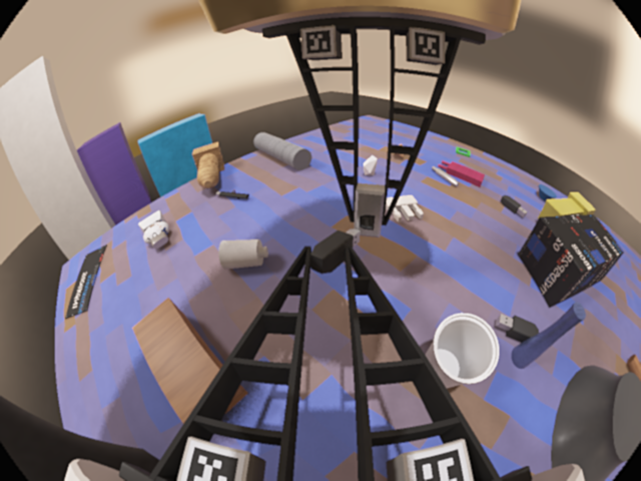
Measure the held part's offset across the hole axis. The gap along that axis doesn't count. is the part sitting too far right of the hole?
no
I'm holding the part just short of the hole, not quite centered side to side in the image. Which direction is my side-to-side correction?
Rightward.
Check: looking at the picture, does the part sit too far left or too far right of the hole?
Too far left
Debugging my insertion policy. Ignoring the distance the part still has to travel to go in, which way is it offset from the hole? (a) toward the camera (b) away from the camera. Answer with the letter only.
b
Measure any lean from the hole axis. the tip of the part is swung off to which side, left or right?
right
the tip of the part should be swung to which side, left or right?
left
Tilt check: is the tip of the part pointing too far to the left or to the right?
right
